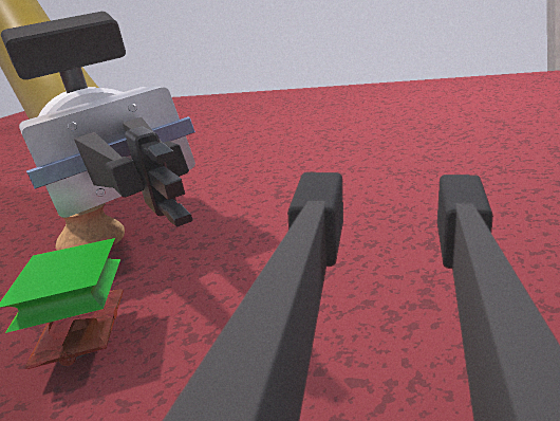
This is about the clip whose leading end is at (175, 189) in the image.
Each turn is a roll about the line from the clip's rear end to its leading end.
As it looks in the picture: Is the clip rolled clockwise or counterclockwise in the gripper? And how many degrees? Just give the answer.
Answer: 4° clockwise

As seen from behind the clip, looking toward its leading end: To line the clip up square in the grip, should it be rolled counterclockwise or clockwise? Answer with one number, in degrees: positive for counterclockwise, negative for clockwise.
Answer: -4
